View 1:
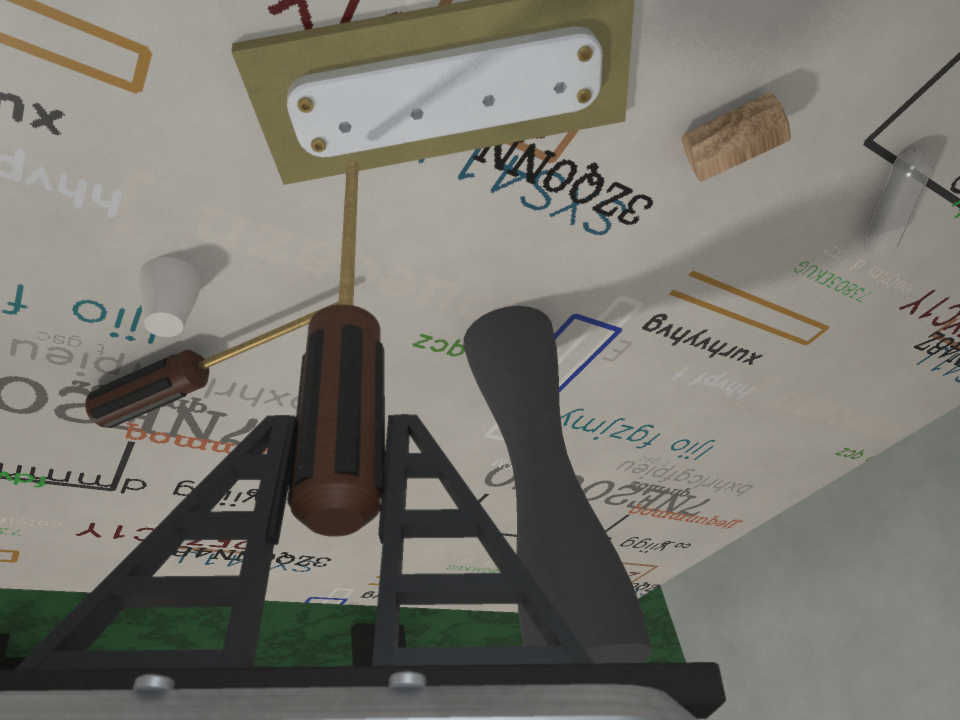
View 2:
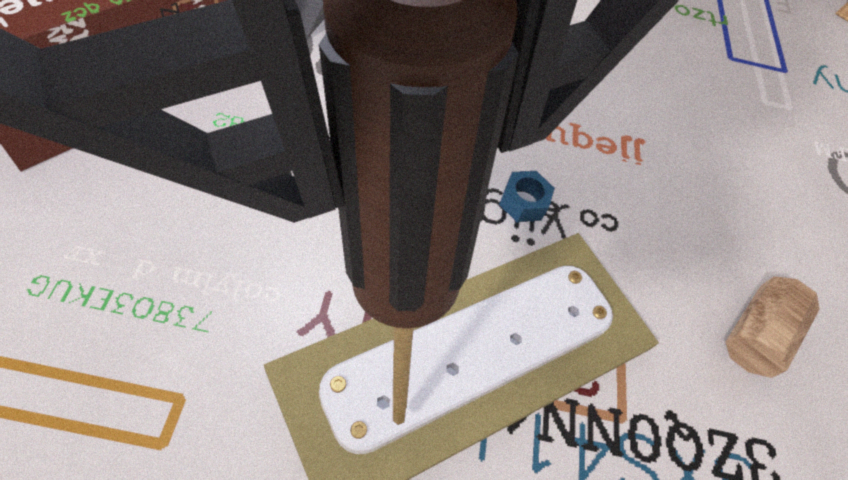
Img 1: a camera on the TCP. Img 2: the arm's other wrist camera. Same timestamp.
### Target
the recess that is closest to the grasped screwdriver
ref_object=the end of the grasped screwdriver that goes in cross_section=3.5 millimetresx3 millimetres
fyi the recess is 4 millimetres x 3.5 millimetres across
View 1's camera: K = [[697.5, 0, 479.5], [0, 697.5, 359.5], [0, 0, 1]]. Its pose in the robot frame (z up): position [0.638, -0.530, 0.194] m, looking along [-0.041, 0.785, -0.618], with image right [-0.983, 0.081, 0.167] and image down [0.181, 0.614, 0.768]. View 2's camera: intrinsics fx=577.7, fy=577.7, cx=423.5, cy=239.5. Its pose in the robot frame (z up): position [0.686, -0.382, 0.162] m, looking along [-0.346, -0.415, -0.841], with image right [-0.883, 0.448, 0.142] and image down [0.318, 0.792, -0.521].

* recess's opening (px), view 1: x=345, y=127
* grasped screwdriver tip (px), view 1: x=352, y=164
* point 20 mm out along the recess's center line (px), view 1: x=348, y=168
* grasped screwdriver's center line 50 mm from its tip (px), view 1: x=347, y=275
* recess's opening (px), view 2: x=383, y=402
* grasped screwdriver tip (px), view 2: x=398, y=418
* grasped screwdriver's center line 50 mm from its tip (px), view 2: x=403, y=333
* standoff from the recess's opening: 8 mm
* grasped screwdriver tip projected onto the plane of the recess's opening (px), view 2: x=395, y=426
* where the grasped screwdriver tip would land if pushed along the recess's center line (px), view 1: x=351, y=148

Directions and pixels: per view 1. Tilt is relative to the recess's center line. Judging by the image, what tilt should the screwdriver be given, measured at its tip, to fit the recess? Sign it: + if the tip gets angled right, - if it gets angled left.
-4°

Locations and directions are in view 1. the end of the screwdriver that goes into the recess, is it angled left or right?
right

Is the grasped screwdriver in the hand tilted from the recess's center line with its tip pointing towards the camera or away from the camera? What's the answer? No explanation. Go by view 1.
away

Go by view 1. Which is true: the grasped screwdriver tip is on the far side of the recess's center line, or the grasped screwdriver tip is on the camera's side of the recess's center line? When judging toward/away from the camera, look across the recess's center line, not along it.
far side

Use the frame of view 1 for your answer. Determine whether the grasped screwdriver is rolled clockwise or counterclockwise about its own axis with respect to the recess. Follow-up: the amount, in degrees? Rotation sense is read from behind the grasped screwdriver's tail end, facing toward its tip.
clockwise, 6 degrees

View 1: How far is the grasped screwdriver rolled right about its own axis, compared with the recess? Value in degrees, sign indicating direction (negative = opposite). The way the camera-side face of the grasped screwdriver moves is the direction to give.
6
